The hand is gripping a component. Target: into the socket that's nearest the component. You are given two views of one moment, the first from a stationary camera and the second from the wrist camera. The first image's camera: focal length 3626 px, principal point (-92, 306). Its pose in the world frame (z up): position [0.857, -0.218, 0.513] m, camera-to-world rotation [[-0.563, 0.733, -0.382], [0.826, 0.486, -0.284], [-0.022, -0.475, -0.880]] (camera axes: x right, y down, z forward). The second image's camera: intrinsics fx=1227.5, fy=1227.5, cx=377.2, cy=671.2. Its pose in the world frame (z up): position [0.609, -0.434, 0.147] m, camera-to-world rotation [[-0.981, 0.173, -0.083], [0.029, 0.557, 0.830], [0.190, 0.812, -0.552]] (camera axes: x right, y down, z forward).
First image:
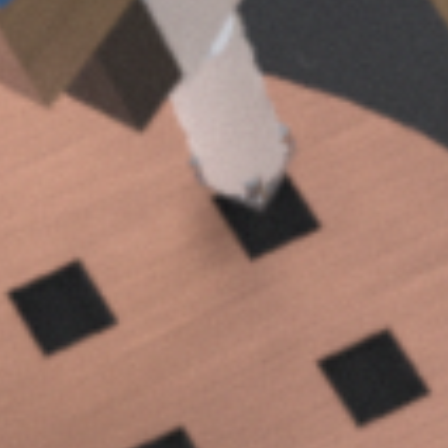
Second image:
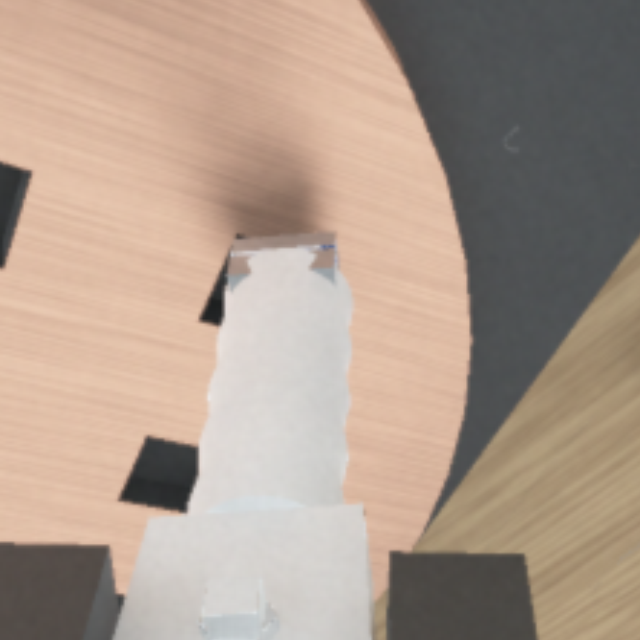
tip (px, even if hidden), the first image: (248, 168)
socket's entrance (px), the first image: (266, 212)
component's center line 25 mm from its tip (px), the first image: (218, 94)
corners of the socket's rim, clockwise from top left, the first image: (209, 197), (282, 163), (324, 227), (250, 262)
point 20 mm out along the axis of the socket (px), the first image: (275, 146)
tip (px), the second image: (291, 280)
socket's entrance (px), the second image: (267, 293)
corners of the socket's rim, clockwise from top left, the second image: (236, 233), (338, 264), (295, 347), (197, 321)
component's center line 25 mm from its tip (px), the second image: (278, 407)
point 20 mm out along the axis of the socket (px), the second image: (292, 409)
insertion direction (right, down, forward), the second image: [-0.19, -0.81, 0.55]
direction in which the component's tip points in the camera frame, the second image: [0.00, -0.73, 0.69]
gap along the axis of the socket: 4.8 mm
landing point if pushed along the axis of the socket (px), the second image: (285, 253)
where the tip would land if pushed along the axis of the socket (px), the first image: (246, 184)
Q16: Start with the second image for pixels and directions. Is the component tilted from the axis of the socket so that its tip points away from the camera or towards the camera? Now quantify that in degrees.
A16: 10 deg away
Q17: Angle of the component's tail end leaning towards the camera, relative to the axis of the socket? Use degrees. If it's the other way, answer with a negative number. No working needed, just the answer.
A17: 10
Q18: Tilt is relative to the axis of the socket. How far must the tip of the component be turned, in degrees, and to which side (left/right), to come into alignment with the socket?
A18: 10 degrees, left
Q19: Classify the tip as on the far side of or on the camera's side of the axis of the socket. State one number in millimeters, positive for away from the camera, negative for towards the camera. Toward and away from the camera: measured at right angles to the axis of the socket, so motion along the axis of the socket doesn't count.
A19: -4.9
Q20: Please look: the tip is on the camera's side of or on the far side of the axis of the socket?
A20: camera's side
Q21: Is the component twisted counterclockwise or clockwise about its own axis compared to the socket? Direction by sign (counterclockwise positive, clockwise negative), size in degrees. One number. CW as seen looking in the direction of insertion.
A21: 31
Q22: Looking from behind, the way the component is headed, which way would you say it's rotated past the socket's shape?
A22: Counterclockwise.
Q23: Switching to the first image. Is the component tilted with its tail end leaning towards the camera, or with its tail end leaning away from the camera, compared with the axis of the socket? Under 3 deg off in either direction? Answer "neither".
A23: towards
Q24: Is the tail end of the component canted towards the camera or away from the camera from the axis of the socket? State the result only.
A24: towards
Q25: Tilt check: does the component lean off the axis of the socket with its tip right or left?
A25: right
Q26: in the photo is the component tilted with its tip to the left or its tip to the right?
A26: right
